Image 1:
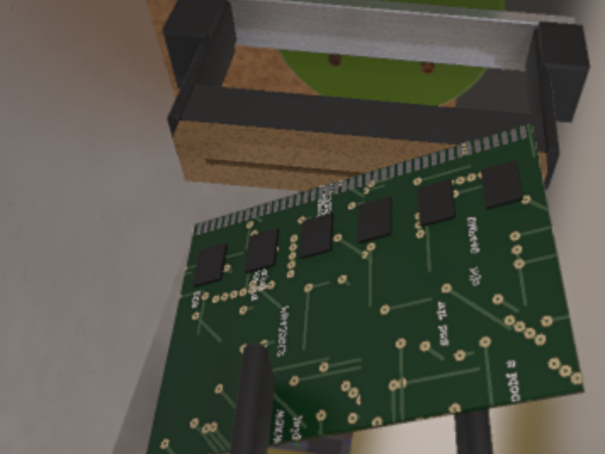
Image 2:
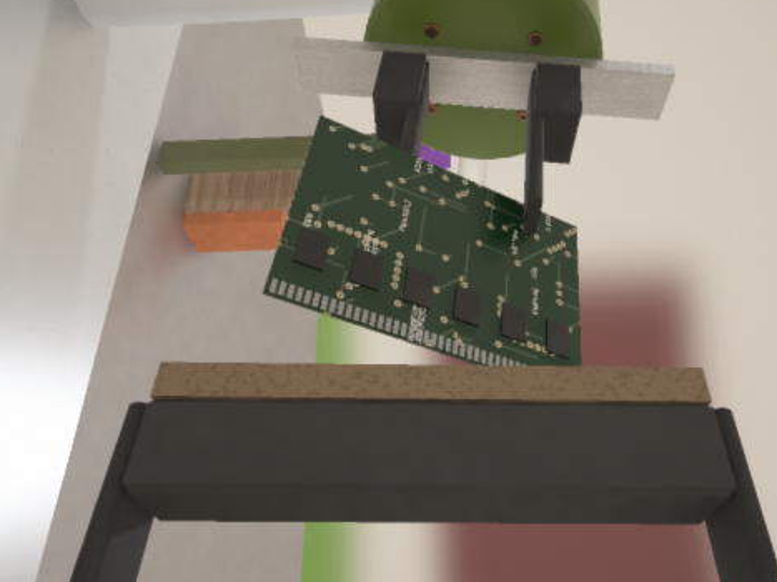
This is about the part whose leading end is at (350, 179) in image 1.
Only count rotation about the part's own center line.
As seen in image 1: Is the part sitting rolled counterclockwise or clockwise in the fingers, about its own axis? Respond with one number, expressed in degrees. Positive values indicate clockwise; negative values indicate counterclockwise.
-25.6
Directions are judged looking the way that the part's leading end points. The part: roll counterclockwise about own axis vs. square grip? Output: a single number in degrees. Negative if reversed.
25.6
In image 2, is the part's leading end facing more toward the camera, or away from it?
toward
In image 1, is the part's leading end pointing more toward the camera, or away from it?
away
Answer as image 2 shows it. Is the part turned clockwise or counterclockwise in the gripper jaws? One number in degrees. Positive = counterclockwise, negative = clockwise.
-25.6
